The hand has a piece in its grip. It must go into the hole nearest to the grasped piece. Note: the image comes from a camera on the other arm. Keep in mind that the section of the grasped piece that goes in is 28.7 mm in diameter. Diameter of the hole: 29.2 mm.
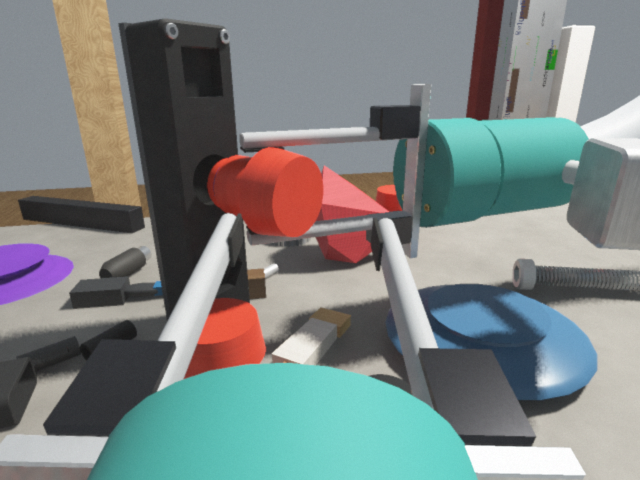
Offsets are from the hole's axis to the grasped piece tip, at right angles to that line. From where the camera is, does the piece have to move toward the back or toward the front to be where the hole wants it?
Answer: front
